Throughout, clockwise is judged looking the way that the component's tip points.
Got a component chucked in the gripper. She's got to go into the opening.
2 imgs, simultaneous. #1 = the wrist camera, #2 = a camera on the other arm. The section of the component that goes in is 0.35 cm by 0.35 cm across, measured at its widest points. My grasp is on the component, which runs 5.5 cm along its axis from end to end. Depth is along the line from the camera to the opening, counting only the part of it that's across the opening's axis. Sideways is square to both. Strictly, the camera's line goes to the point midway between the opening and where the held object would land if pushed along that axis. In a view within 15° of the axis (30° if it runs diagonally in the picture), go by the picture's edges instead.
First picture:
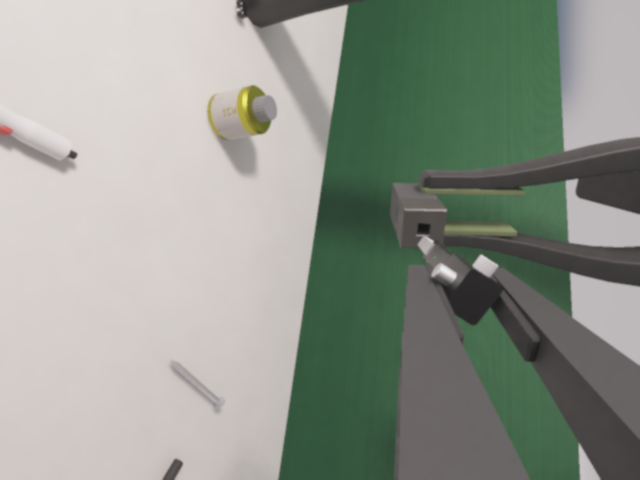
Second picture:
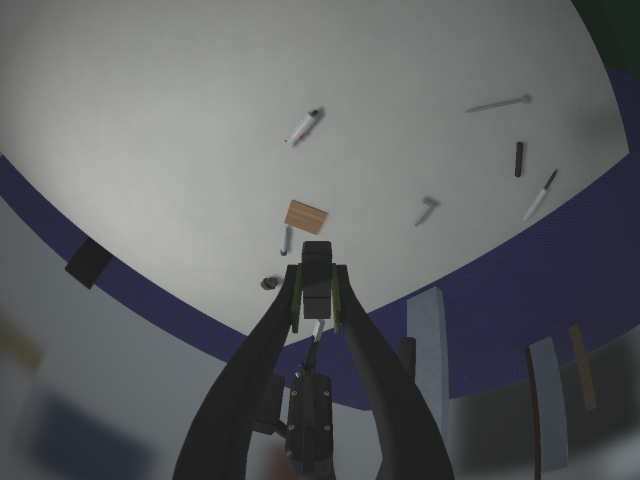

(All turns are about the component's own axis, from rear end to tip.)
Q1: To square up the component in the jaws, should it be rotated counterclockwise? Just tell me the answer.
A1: yes
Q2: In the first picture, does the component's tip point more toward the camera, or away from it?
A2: away
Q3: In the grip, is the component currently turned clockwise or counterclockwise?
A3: clockwise
